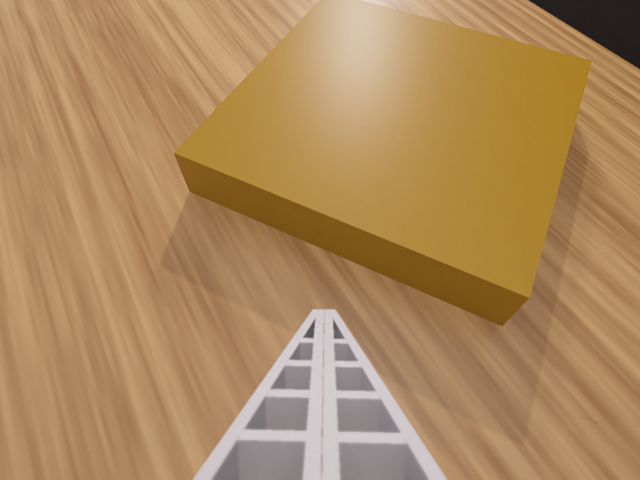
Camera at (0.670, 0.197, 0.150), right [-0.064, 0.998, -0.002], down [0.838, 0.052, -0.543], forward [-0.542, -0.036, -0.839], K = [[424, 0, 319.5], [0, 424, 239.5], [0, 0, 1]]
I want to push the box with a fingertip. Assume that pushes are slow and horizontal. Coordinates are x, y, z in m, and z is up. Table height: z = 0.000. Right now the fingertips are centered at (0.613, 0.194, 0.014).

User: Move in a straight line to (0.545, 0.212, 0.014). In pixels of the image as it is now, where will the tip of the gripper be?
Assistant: (375, 169)

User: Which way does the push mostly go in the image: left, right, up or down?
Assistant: up

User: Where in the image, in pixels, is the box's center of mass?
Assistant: (396, 124)

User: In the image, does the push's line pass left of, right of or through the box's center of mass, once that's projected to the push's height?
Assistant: Through it

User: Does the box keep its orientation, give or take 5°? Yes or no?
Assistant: Yes

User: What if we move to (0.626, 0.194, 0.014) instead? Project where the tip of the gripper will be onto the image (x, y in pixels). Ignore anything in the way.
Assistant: (321, 354)

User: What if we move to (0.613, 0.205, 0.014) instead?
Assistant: (354, 318)

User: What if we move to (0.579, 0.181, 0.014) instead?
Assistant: (294, 231)
